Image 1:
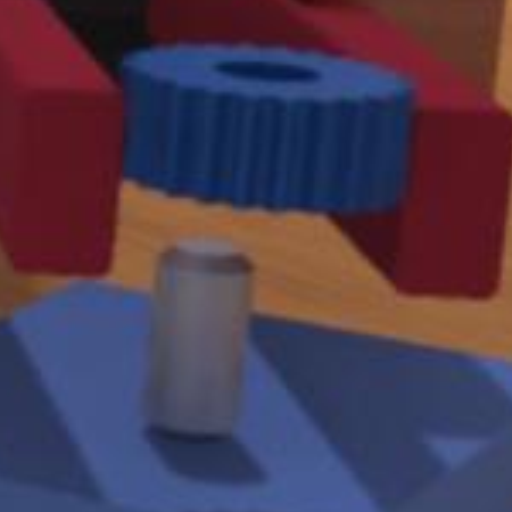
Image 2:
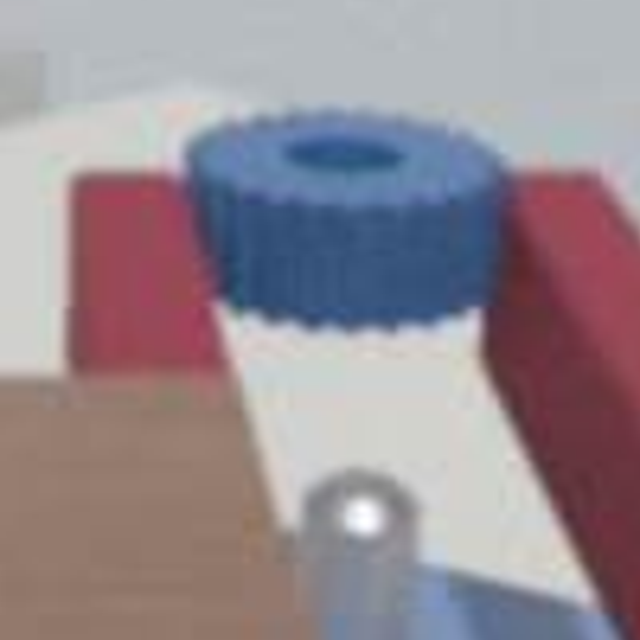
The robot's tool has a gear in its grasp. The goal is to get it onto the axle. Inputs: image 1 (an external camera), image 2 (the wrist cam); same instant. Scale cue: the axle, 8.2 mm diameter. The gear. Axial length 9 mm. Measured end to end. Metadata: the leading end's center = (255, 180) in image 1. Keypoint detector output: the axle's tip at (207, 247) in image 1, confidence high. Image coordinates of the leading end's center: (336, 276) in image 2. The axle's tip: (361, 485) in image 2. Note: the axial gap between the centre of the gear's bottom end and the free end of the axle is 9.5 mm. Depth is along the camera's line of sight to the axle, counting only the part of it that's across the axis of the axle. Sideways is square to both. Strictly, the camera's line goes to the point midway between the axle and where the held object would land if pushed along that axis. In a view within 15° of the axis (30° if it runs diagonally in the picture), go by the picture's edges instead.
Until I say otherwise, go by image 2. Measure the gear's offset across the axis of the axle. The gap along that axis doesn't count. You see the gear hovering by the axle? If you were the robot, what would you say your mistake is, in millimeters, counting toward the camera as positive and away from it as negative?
-14.8 mm

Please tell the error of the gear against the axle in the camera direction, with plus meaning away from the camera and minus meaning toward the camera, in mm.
+14.8 mm

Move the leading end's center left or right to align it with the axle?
Right

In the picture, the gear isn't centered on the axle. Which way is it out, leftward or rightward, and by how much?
Leftward, 2.5 mm
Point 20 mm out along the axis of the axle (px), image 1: (230, 22)
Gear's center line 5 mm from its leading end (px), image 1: (261, 121)
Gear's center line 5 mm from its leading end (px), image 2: (340, 211)
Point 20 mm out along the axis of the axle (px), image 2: (377, 209)
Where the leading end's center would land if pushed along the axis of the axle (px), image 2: (330, 397)
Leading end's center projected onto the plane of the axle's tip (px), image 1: (243, 292)
